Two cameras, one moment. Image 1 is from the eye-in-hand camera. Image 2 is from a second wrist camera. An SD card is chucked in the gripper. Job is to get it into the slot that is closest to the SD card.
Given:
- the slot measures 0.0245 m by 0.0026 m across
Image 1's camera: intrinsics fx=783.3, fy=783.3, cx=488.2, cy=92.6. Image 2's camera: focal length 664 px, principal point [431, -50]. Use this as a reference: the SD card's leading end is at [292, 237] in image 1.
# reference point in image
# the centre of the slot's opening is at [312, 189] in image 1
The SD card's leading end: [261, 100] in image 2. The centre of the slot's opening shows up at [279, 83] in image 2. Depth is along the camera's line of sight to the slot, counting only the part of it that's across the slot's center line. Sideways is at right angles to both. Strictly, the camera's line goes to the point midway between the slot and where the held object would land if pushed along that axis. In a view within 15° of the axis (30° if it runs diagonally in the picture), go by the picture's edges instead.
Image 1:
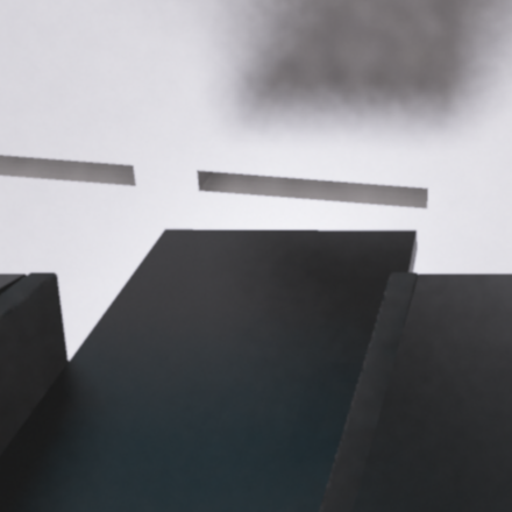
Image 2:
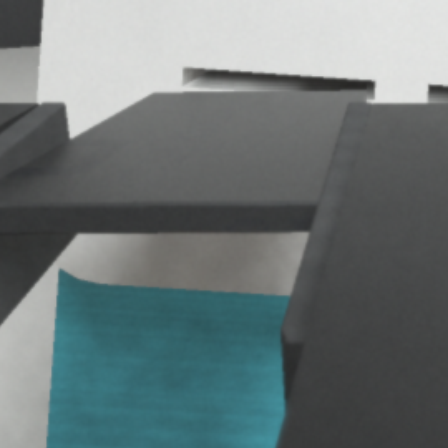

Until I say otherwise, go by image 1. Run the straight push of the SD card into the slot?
Not yet. Roll the SD card 4° clockwise, as seen from its rear end. Then push it straight in.
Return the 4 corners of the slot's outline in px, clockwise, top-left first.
[196, 170], [428, 188], [427, 209], [198, 191]
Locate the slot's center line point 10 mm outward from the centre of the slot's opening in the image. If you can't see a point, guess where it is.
[287, 244]
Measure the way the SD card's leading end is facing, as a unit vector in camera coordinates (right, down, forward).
[0.02, -0.39, 0.92]
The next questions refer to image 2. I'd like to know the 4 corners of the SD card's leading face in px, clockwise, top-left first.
[155, 91], [366, 90], [366, 108], [155, 109]
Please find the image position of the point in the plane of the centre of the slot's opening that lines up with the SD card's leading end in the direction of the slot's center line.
[277, 83]
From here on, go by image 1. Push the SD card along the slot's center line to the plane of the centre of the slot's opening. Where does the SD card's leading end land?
[314, 189]
